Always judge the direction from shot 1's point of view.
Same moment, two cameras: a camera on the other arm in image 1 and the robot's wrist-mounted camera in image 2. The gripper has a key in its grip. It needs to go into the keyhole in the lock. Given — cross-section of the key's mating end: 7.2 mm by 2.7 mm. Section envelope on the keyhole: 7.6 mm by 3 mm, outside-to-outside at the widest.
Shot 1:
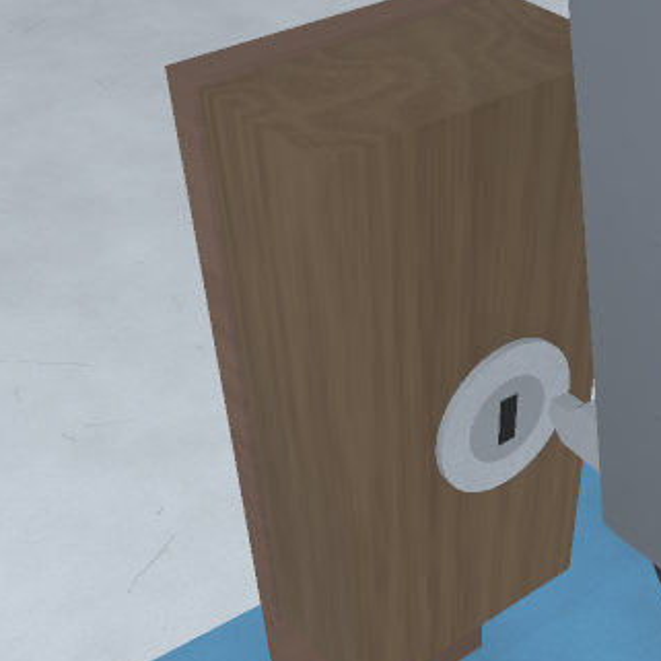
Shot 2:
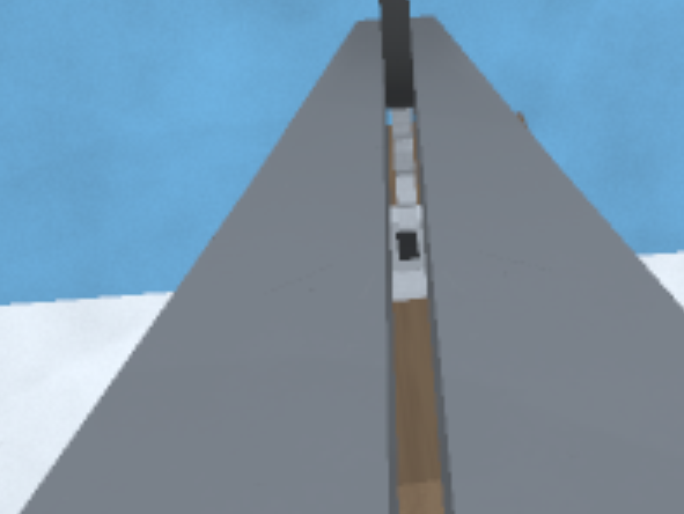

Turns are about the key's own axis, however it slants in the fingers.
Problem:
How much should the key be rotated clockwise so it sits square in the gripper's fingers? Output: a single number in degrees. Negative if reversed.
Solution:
0
